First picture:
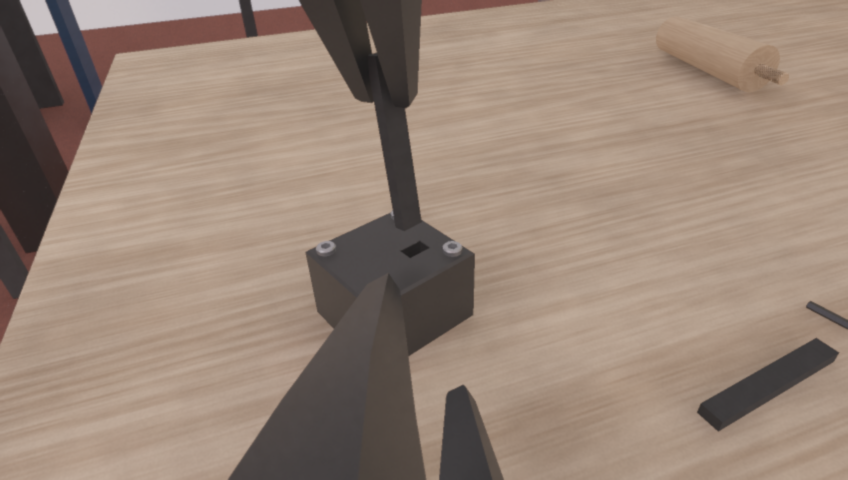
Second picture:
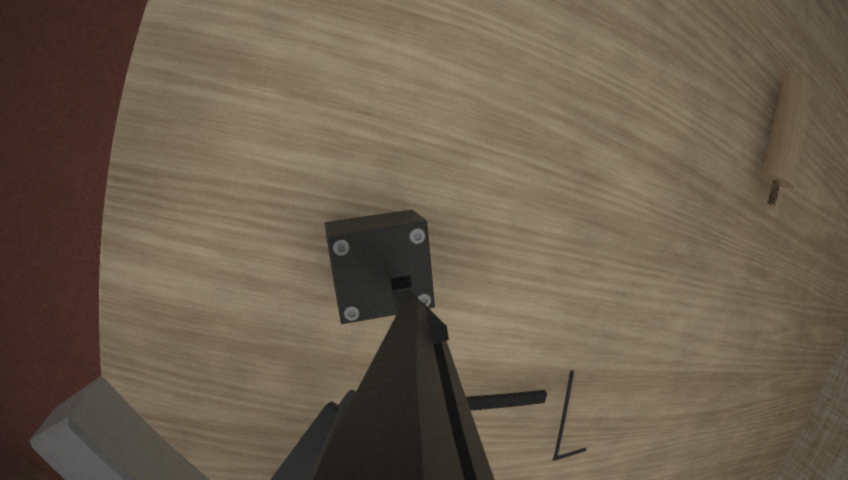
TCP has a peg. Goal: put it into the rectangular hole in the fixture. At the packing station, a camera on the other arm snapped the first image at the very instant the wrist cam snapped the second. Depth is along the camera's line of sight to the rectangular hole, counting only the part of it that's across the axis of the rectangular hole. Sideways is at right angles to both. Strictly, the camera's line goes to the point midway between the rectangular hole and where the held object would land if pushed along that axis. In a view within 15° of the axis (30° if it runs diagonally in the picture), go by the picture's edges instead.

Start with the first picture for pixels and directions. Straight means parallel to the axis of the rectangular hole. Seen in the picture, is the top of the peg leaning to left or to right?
left
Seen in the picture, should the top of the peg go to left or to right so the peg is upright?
right
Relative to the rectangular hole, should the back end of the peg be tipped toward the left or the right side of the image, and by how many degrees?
Toward the right side, 5 degrees
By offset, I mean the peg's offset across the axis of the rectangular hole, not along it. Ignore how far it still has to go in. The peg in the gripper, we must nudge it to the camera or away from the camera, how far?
Away from the camera, 2.5 mm.
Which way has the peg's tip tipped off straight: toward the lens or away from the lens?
Toward the lens, by 7°.
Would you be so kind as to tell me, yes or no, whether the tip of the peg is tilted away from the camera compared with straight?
No
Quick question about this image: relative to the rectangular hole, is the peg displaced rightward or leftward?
It's displaced leftward.
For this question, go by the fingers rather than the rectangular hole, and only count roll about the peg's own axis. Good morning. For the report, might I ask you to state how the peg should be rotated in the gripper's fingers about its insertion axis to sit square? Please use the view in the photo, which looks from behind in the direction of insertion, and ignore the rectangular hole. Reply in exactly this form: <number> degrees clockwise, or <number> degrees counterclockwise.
24 degrees counterclockwise
